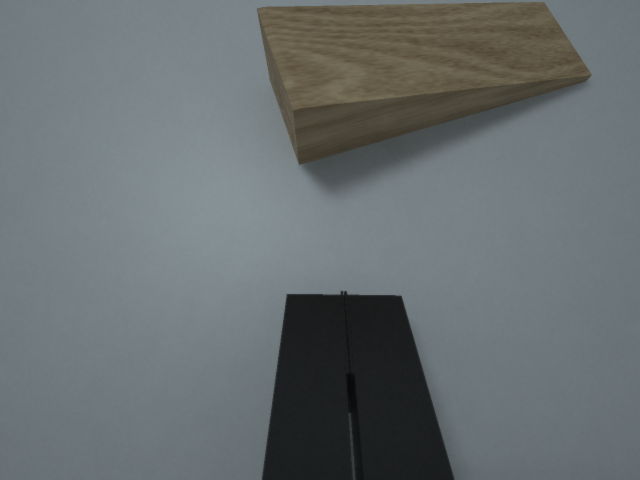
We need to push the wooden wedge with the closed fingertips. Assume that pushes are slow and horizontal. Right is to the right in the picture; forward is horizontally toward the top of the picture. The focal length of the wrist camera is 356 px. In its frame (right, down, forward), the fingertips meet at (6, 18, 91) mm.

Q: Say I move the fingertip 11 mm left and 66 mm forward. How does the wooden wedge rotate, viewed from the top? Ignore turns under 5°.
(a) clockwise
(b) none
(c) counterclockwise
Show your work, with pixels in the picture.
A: The push goes from (342, 309) to (302, 92).
In the picture, it goes mostly up.
The center of mass is at (396, 71). Projected to the push's height, it's at (394, 76).
The push's line passes left of the center of mass.
Pushing up, left of the center of mass, turns it clockwise.
Answer: a
